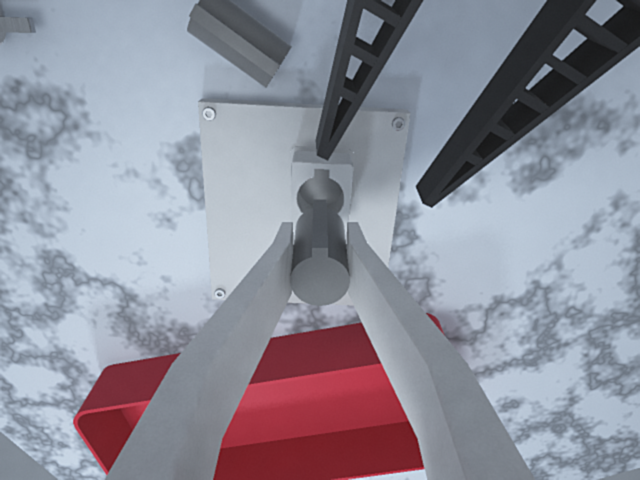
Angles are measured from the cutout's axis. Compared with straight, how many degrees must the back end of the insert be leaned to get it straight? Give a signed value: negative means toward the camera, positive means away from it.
-2°

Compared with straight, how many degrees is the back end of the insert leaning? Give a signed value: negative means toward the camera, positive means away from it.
+2°

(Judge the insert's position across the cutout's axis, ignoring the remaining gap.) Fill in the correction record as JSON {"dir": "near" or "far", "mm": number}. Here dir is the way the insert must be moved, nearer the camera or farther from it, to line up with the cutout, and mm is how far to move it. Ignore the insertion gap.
{"dir": "near", "mm": 5.4}

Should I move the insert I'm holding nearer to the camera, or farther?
I should move it nearer.

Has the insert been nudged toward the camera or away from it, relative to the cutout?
Away from it

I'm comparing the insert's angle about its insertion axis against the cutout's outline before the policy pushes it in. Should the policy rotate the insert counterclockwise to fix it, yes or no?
No.

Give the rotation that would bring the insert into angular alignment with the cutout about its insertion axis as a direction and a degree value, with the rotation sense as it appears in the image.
clockwise 3 deg
